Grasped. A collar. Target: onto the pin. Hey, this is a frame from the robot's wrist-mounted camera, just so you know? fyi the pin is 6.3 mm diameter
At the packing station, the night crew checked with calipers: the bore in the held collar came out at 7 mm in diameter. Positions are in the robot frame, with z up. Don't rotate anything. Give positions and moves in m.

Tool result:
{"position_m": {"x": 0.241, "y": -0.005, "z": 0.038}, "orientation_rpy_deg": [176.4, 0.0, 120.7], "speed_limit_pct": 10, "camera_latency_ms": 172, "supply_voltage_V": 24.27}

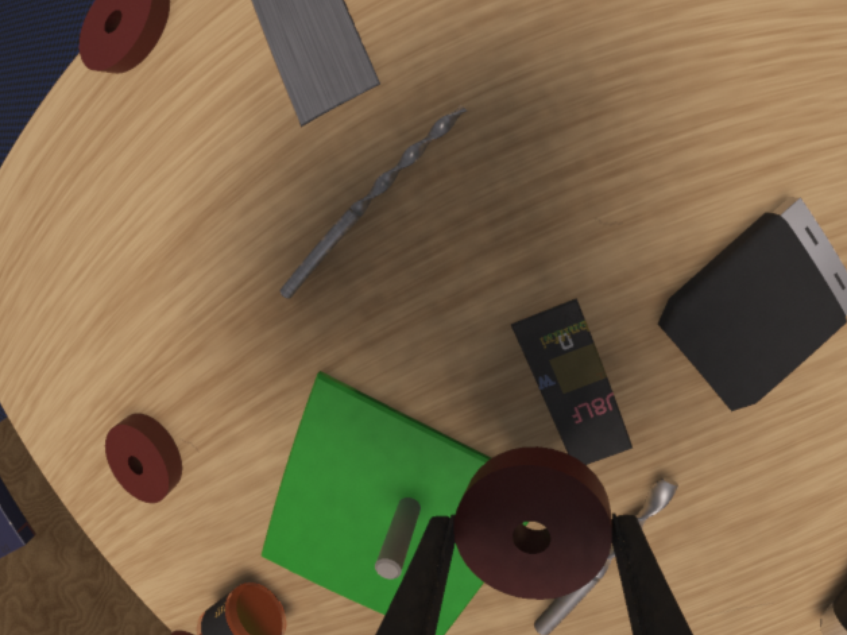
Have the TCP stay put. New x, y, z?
{"x": 0.241, "y": -0.005, "z": 0.038}
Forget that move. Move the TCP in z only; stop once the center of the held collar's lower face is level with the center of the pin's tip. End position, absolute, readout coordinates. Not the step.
{"x": 0.241, "y": -0.005, "z": 0.034}
